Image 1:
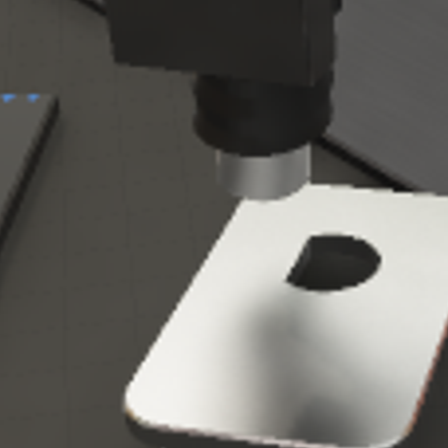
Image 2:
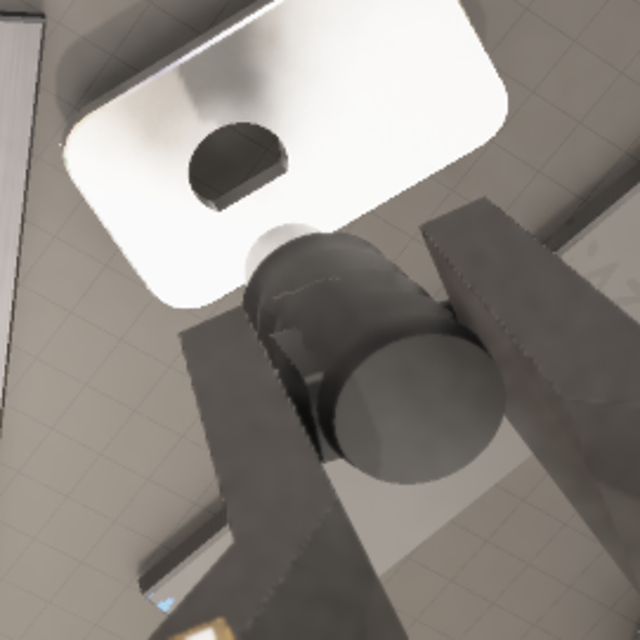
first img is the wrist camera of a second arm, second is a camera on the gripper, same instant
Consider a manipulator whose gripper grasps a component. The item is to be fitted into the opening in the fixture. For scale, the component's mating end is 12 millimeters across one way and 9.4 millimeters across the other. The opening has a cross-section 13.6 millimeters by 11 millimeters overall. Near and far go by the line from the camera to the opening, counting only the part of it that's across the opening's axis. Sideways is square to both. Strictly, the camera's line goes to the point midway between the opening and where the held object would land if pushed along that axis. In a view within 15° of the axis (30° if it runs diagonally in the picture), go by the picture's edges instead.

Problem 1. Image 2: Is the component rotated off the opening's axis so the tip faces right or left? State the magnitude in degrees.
left, 6 deg
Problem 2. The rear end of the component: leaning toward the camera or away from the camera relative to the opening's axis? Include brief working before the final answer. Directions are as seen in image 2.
Tip at (289, 266)
30 mm back along its center line: (405, 393)
If it were straight, that would be at (395, 432)
The difference has a component of 25.9 px toward the camera
At about 8.31 px/mm, that's 25.9 / 8.31 = 3.1 mm
Its rear end leans asin(3.1 / 30) = 6° that way, so its tip points away from the camera
Final answer: toward
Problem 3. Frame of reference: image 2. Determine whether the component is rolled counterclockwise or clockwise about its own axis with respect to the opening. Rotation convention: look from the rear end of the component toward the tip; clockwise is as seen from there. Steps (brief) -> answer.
Across its tip, its midline runs from (246, 279) to (332, 254)
Matched to the opening, that would run from (251, 291) to (327, 241)
So it's rolled about 19° clockwise
Final answer: clockwise
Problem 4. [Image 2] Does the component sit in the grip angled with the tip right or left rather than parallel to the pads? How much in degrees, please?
left, 6 deg
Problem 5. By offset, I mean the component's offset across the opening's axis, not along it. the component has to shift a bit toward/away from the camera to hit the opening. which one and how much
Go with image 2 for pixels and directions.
toward, 8.4 mm
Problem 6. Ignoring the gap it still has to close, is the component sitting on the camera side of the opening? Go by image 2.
No
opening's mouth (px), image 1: (328, 262)
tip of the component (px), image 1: (262, 173)
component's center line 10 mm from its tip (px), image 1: (263, 108)
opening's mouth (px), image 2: (238, 169)
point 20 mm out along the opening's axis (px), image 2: (291, 249)
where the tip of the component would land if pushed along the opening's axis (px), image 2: (259, 220)
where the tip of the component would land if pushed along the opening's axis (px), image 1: (268, 250)
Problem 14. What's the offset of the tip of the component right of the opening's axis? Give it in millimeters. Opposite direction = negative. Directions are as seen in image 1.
-7.5
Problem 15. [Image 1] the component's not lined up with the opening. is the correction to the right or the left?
to the right
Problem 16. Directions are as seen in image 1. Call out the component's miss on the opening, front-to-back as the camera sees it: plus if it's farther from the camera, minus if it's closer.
+3.9 mm
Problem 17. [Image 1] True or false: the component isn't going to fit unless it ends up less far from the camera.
True
